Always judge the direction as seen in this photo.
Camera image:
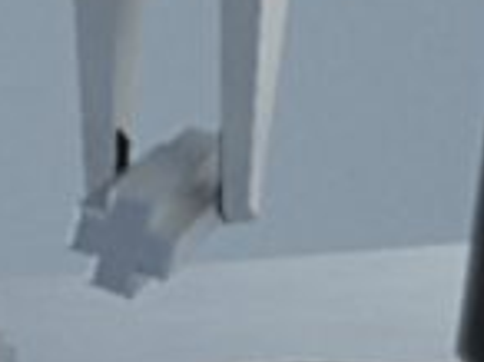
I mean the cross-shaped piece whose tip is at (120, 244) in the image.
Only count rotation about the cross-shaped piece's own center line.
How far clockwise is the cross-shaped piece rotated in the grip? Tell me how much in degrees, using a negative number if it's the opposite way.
+21
